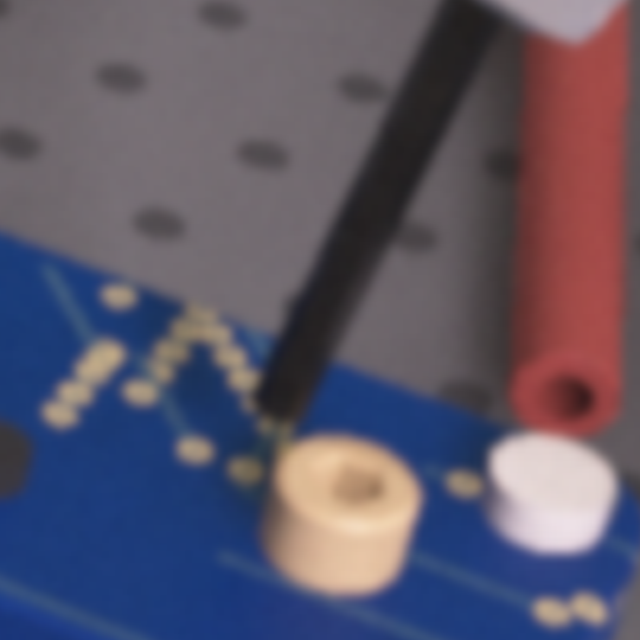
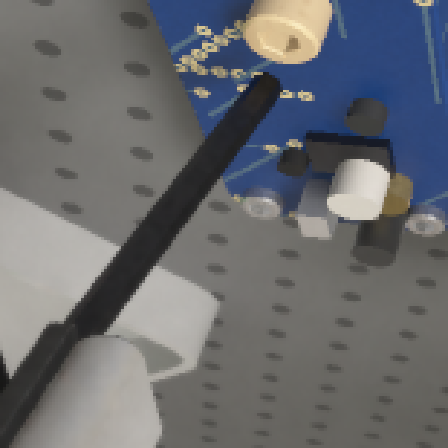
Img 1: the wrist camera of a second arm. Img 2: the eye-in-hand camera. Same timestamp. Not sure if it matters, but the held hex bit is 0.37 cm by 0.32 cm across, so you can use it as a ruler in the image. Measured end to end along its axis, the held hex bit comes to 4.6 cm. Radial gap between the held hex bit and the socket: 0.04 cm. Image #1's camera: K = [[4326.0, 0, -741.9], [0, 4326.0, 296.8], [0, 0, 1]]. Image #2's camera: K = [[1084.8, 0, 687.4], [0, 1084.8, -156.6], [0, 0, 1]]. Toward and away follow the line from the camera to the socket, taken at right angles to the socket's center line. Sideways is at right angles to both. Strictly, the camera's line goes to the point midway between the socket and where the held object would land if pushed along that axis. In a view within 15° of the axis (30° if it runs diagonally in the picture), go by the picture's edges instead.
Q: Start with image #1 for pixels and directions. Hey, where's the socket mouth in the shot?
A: (348, 479)
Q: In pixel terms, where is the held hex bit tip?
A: (274, 411)
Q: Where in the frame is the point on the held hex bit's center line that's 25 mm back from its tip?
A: (440, 73)
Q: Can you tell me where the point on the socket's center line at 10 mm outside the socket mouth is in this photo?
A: (382, 351)
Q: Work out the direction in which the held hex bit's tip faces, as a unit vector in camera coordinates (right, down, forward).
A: [-0.26, 0.80, 0.54]
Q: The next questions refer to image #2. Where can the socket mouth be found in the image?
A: (279, 42)
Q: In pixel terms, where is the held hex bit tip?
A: (270, 82)
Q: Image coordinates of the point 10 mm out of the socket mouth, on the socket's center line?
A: (246, 120)
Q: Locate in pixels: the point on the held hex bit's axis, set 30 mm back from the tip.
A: (92, 316)
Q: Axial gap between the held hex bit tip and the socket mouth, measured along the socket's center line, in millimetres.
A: 1.6 mm
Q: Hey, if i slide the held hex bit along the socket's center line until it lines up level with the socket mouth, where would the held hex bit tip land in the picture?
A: (275, 71)
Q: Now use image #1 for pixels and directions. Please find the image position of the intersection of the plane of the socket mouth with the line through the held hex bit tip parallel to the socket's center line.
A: (269, 430)
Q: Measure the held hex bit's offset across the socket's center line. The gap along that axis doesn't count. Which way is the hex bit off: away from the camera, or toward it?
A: away
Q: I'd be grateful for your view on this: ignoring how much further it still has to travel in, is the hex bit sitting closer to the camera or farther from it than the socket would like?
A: farther
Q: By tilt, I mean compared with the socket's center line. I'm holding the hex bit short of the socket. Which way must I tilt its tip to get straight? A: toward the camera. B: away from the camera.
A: B
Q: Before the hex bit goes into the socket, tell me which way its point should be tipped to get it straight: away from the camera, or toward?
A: Away
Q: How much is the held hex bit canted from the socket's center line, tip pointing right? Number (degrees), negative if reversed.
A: -10
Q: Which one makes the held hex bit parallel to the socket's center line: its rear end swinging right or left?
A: Left
